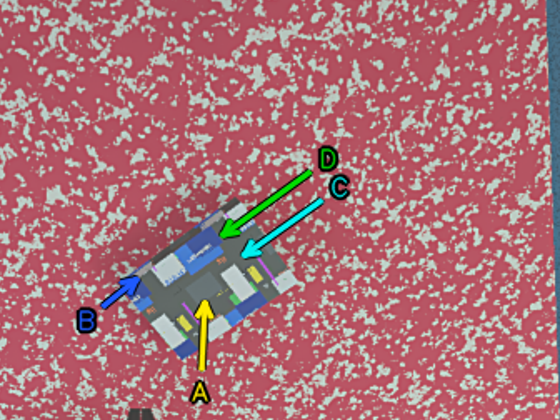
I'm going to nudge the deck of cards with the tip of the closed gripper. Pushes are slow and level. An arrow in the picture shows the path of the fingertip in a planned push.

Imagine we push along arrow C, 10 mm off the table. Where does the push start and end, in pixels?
From [320, 201] to [244, 254]

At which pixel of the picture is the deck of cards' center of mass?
[208, 280]

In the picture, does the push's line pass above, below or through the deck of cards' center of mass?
Through it

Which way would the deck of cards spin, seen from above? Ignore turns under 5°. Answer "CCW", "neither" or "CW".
neither
